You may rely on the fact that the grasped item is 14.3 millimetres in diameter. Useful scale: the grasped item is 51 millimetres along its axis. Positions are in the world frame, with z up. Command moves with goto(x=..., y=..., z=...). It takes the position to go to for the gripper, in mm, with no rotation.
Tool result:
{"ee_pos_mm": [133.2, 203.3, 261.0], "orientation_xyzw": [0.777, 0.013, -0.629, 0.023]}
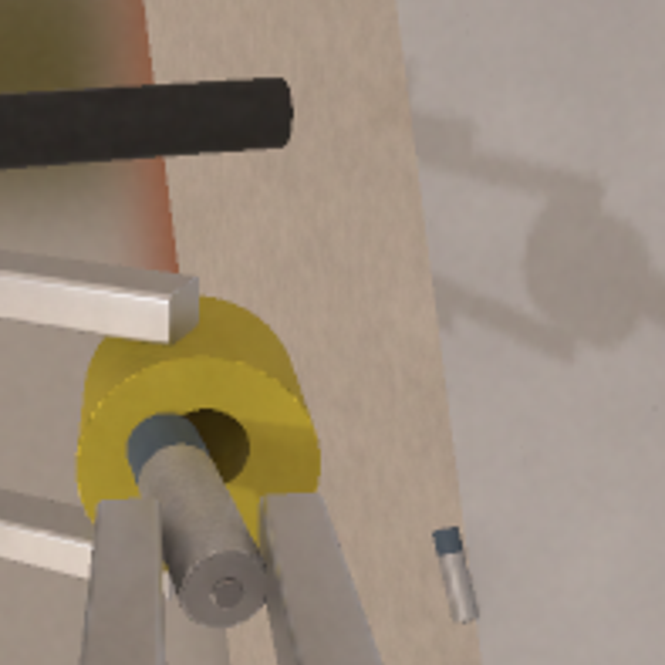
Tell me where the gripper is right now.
[133.2, 203.3, 261.0]
